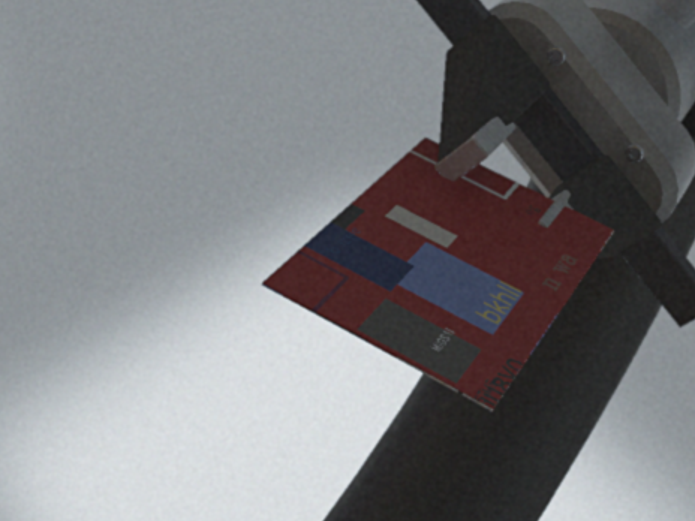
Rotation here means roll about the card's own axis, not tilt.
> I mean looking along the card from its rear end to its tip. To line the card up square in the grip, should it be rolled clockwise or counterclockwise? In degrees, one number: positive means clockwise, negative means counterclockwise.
-28
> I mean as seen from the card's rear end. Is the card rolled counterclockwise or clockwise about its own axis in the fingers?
clockwise
